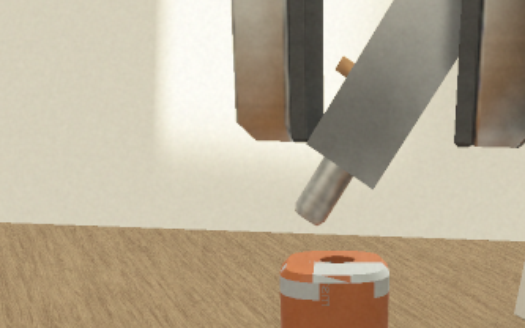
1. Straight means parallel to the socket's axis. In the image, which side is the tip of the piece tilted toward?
Left
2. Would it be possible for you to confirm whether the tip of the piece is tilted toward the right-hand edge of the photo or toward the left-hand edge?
It is tilted toward the left-hand edge.
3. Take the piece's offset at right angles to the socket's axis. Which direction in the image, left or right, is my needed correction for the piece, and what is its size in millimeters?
Right, 3.7 mm
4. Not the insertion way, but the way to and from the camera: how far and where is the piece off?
10.2 mm too close to the camera
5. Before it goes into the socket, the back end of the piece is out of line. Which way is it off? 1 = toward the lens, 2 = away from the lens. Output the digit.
2
